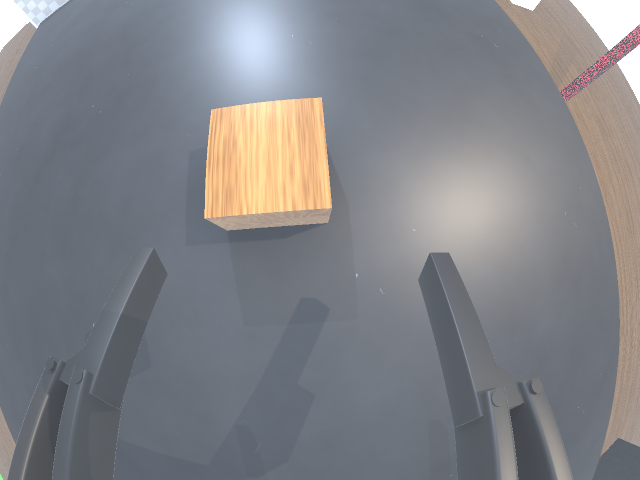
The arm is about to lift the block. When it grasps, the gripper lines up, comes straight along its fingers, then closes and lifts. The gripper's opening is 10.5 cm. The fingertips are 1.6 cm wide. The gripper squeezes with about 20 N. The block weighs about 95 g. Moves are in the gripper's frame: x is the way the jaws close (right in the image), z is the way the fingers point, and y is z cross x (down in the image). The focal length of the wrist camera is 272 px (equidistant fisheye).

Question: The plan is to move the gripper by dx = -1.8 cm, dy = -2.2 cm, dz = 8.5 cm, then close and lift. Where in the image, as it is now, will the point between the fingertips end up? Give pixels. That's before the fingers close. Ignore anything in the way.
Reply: [268, 128]

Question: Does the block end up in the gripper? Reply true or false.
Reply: true

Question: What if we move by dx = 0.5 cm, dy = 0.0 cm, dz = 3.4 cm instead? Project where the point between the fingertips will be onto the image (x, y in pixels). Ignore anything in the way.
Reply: [303, 211]

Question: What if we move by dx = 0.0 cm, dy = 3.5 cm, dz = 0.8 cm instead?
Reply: [292, 303]
